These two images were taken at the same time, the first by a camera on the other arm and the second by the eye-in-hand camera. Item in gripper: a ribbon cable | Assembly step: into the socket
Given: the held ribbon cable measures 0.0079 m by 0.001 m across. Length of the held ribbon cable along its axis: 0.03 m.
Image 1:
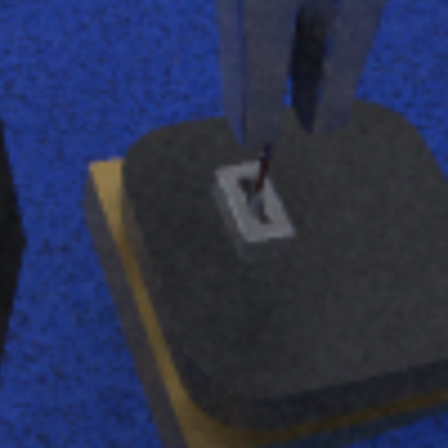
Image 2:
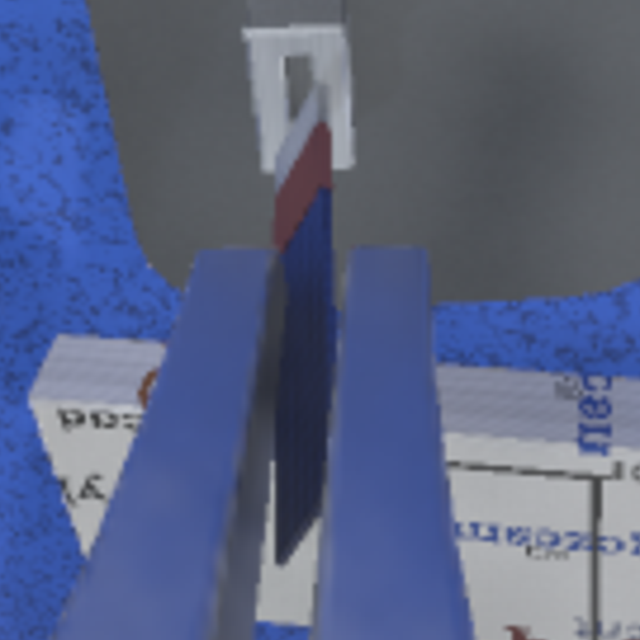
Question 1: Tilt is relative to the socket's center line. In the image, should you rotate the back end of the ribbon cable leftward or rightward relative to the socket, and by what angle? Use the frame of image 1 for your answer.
Leftward, 3°
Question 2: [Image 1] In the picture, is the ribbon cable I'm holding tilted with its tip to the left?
Yes
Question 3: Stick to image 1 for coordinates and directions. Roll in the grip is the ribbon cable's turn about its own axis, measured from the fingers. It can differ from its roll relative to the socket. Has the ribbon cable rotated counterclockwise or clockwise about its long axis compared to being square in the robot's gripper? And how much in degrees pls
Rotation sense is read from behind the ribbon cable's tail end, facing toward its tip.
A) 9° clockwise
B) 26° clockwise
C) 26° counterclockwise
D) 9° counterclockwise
B
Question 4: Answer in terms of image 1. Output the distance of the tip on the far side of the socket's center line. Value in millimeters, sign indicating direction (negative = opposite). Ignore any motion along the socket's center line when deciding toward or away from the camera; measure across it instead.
-0.2
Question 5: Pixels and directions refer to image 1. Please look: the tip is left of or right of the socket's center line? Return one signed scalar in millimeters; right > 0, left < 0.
0.1
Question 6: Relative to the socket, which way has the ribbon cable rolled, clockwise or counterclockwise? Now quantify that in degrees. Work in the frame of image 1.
Clockwise, 26°
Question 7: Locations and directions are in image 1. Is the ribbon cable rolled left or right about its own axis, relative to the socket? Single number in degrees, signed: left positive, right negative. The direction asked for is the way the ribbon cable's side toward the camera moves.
26
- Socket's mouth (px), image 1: (254,198)
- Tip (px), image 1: (256,192)
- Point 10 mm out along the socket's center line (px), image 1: (263,146)
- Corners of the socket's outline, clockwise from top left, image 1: (237,177), (250,174), (271,221), (258,223)
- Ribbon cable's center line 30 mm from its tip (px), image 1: (299,20)
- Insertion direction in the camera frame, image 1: [-0.15, 0.67, 0.73]
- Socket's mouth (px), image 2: (301,105)
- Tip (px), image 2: (301,122)
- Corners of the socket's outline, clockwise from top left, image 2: (282,58), (309,57), (318,149), (293,150)
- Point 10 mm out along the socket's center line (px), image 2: (294,208)
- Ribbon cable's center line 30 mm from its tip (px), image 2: (307,519)
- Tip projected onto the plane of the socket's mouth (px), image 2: (302,107)
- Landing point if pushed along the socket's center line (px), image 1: (255,200)
